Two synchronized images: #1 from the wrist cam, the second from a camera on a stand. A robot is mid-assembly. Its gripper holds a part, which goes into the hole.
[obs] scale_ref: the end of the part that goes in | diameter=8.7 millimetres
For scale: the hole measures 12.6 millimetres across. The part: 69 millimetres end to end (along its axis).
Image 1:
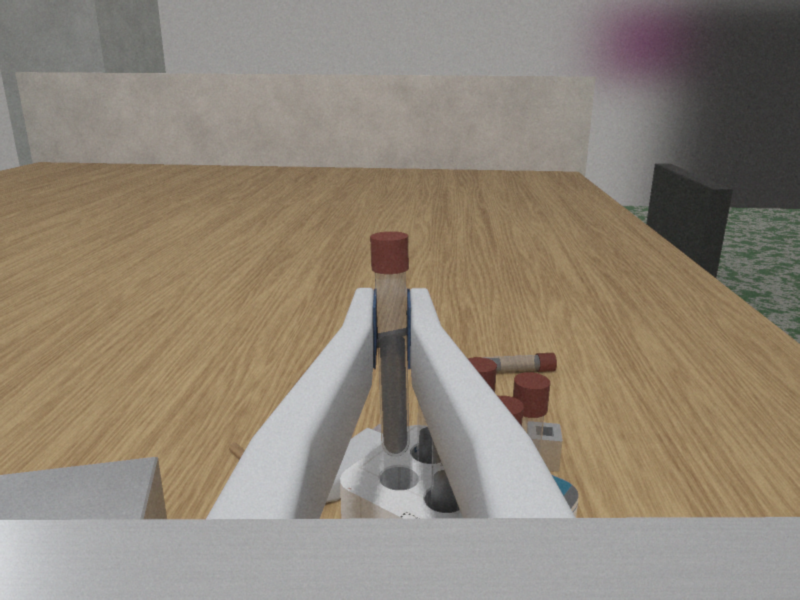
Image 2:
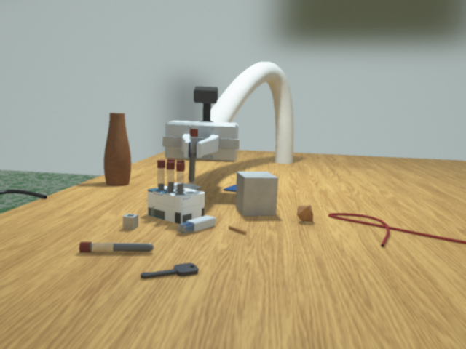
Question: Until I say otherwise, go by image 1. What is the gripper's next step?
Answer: Shift the part 4 mm away from the camera. Then guide it straight in.
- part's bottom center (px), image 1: [395, 454]
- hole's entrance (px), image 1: [399, 477]
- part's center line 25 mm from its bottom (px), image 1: [393, 381]
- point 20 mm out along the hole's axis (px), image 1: [399, 423]
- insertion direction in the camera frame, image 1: [-0.01, 0.94, 0.34]
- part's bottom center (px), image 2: [191, 182]
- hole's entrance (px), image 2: [189, 192]
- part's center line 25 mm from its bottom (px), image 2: [192, 163]
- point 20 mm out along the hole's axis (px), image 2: [190, 176]
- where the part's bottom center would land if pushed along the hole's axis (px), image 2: [191, 191]
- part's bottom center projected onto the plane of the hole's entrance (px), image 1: [395, 485]
